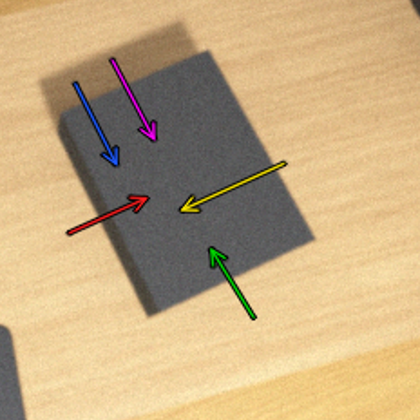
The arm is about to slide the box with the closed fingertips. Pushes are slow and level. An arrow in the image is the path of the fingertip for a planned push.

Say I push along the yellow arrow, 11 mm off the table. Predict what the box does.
It slides, and turns clockwise by about 25° (seen from above).
